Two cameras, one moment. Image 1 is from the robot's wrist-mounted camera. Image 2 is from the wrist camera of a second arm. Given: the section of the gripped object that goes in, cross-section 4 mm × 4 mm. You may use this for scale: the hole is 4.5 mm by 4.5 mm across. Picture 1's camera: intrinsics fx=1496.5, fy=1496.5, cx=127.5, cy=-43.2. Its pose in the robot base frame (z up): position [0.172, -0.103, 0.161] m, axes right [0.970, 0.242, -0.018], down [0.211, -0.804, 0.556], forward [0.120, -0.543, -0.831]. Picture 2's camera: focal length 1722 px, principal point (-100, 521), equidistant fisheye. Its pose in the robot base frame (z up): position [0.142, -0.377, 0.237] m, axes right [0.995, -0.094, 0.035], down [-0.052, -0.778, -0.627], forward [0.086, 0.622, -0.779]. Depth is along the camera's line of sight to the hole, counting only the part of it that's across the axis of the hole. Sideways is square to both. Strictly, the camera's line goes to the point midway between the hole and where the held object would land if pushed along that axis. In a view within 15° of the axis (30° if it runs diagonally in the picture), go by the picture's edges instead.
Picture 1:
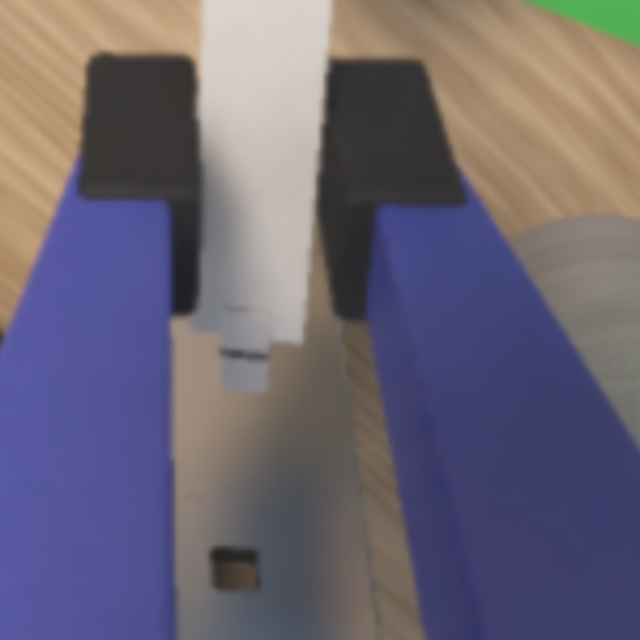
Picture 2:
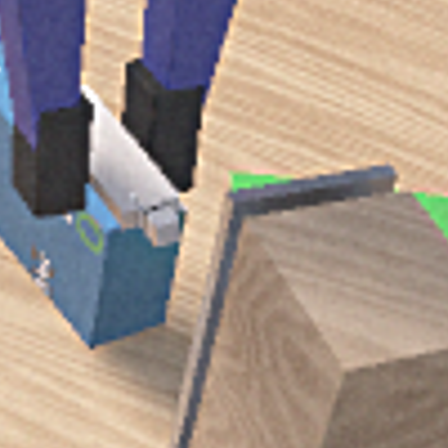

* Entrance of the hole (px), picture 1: (234, 568)
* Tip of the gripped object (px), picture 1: (244, 375)
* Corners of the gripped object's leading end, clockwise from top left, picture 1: (222, 356), (269, 362), (266, 394), (218, 389)
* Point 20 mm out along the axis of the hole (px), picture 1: (248, 428)
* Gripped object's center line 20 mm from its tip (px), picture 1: (256, 180)
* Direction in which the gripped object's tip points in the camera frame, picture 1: [-0.01, 0.89, 0.45]
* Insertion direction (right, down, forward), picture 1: [-0.02, 0.83, 0.56]
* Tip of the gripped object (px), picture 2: (168, 233)
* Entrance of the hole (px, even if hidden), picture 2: (253, 354)
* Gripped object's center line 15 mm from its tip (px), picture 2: (125, 178)
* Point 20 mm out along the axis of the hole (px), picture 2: (191, 257)
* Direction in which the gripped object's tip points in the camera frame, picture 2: [0.32, 0.67, -0.67]
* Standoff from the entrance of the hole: 26.0 mm
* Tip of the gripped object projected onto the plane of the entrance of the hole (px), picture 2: (247, 358)
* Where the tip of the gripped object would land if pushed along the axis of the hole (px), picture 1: (225, 562)

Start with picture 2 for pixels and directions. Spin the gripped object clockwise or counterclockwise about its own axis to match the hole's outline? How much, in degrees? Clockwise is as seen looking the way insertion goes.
7.8° counterclockwise

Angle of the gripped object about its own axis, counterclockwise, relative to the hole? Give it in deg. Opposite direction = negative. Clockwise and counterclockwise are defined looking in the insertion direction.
-7.8

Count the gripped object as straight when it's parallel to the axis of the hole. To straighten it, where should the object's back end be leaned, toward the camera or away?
It should be leaned toward the camera.

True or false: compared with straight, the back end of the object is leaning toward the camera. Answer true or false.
false

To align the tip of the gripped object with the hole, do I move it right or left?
Right

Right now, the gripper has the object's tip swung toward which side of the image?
Right

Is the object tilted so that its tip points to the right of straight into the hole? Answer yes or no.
yes

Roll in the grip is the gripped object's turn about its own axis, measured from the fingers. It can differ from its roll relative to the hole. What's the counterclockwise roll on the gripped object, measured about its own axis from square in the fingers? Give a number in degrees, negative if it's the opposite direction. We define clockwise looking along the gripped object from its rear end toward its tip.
-7.8

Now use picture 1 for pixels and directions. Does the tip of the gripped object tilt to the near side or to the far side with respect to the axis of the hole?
Near side

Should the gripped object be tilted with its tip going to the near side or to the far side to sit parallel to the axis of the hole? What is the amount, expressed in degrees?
6.6° to the far side
